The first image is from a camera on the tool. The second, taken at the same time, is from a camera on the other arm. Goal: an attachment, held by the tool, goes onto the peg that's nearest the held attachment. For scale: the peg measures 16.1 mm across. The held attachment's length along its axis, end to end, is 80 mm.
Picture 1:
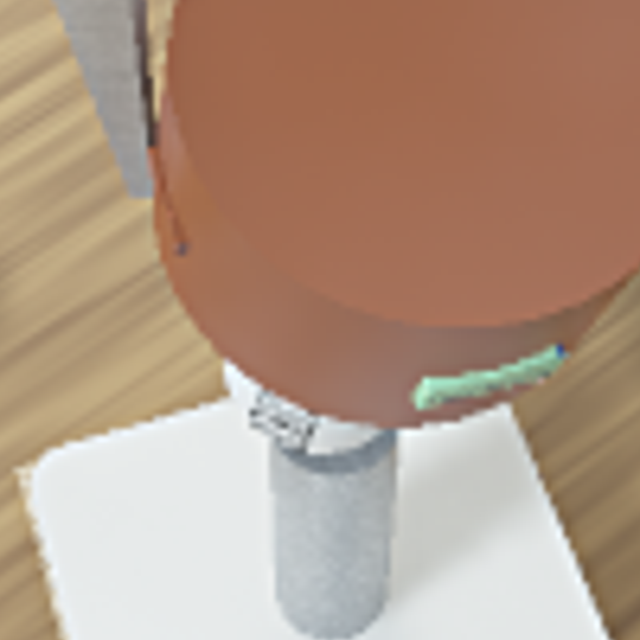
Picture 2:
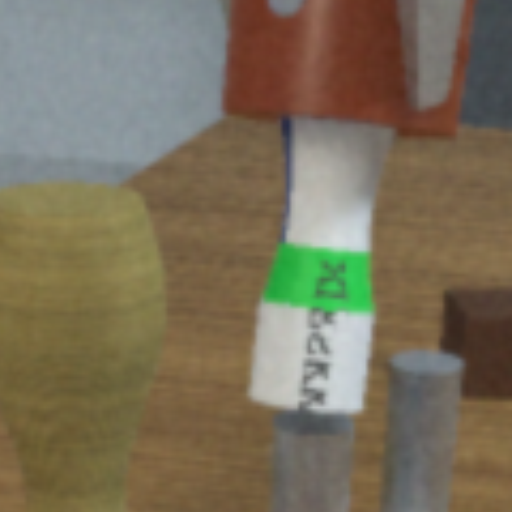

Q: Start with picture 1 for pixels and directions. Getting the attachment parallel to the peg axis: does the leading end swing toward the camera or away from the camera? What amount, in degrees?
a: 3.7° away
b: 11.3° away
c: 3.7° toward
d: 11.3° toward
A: d

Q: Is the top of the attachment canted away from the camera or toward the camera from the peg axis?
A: Toward
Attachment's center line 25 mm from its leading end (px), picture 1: (346, 294)
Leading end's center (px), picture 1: (317, 364)
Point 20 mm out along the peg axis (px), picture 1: (336, 331)
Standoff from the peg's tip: 5 mm
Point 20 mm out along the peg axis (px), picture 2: (318, 322)
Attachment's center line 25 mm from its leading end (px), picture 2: (320, 271)
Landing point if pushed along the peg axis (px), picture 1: (317, 384)
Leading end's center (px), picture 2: (305, 403)
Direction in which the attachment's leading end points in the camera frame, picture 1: [-0.03, 0.32, 0.95]
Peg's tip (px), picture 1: (334, 414)
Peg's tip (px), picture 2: (313, 421)

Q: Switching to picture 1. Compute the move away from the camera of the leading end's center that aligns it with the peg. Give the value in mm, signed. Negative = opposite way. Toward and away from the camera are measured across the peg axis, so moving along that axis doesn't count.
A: -4

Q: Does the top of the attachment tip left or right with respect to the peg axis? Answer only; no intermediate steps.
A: Right

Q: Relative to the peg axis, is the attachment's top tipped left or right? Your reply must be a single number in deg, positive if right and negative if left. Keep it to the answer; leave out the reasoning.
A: 7.1
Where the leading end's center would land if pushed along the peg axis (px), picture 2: (304, 428)

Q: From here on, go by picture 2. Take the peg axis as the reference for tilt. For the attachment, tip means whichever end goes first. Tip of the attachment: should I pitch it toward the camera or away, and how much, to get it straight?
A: Away, 12.8°

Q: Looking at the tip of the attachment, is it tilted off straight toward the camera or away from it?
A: Toward

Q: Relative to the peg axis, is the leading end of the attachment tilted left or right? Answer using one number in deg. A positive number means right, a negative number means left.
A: -4.0

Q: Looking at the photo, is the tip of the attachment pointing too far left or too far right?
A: It's pointing too far left.
